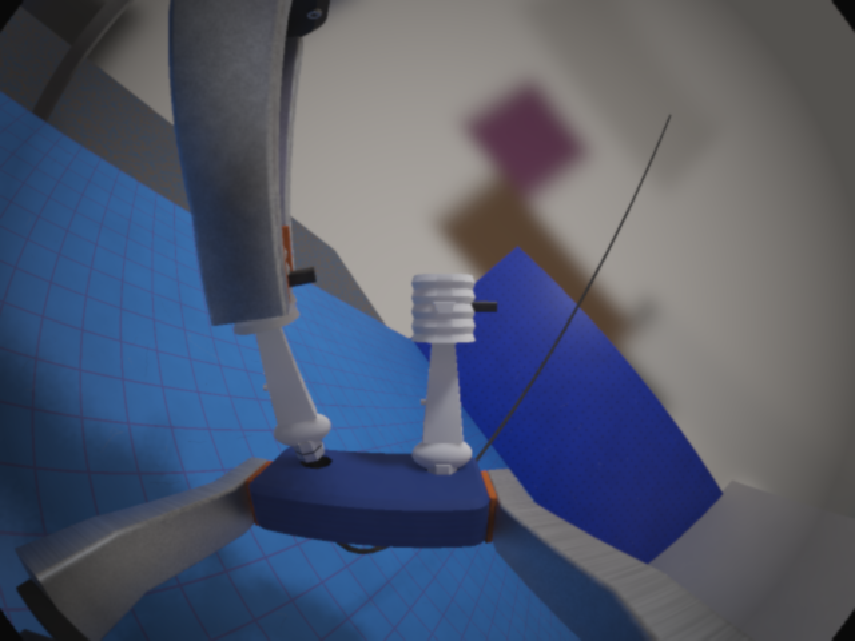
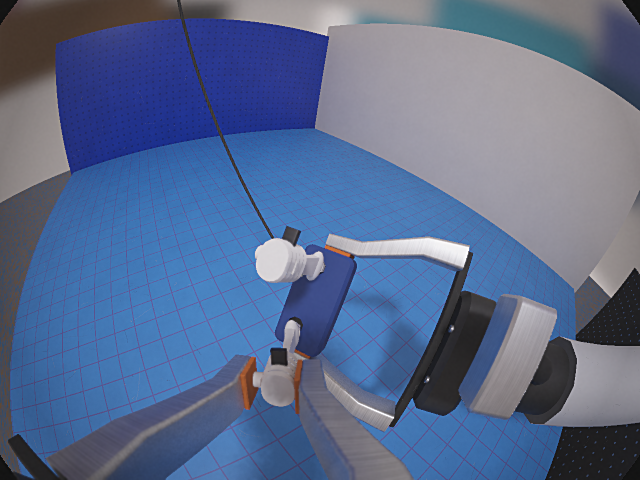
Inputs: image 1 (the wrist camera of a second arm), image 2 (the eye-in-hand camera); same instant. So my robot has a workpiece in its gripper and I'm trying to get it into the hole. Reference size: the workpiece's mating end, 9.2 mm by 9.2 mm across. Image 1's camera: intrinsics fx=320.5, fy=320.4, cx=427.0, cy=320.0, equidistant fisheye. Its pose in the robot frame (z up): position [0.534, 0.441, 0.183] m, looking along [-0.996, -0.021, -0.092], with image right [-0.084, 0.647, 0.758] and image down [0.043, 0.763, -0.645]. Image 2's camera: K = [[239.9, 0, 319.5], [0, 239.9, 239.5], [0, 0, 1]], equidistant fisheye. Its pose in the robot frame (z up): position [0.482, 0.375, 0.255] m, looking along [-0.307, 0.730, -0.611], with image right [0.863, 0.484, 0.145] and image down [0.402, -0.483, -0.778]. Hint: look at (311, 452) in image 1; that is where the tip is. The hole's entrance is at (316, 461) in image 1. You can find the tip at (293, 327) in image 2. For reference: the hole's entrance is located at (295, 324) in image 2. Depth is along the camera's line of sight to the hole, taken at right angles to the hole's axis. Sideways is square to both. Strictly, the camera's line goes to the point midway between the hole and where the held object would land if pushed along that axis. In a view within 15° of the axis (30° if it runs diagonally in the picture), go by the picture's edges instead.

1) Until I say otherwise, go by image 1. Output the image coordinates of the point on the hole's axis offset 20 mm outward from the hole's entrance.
(311, 405)
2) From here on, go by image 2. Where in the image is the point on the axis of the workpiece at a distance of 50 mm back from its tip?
(282, 370)
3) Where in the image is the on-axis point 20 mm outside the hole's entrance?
(281, 330)
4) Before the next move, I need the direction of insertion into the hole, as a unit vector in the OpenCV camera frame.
[0.30, 0.15, 0.94]
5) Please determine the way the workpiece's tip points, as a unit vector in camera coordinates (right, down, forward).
[0.00, -0.06, 1.00]
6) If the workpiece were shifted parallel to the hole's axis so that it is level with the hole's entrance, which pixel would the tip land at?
(295, 326)
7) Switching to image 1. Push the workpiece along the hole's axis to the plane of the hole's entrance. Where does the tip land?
(312, 462)
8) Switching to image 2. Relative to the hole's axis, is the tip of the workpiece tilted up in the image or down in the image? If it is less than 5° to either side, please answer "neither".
Up
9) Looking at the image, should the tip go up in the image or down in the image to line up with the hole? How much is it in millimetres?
Up, 1.4 mm
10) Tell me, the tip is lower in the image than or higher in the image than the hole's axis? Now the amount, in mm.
Lower, 1.4 mm
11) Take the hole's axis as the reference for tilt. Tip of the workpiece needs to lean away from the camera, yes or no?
No
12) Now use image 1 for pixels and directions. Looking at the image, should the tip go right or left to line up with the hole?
Right
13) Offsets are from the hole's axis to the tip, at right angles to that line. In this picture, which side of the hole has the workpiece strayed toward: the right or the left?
It has strayed toward the left.
